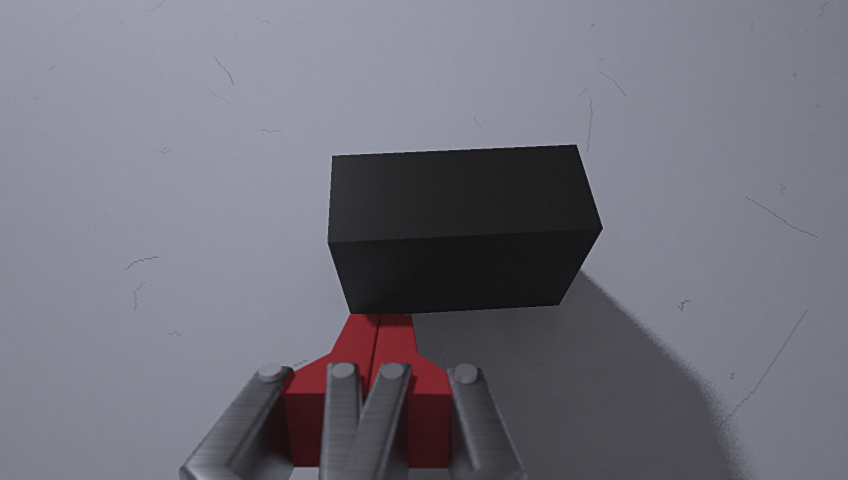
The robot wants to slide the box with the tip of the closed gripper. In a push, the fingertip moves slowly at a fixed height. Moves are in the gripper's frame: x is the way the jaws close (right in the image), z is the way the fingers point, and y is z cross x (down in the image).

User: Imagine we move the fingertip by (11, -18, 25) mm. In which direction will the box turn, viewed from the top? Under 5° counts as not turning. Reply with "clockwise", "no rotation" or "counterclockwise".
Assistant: clockwise

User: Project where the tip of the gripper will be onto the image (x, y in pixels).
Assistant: (422, 247)

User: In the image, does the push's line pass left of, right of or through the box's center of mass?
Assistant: Left of it
